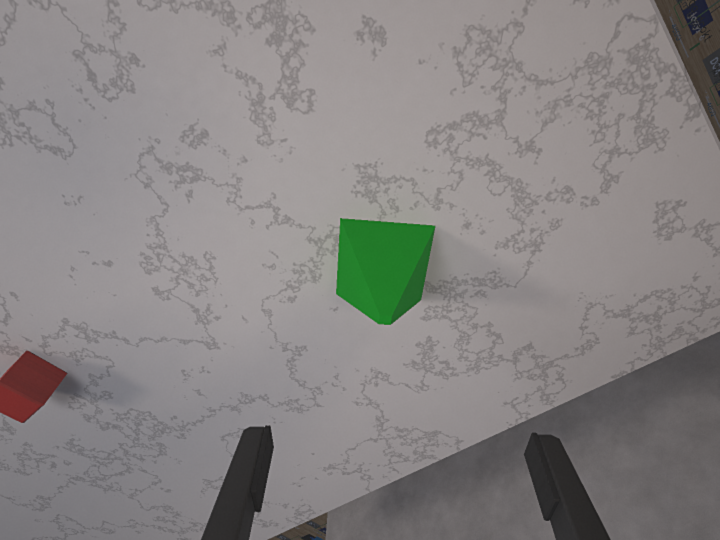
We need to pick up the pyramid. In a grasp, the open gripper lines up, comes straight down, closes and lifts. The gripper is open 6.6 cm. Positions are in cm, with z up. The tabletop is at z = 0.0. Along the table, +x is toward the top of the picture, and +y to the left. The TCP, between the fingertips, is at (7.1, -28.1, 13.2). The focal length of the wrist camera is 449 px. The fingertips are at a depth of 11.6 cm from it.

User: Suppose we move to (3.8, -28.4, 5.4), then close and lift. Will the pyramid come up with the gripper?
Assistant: No.
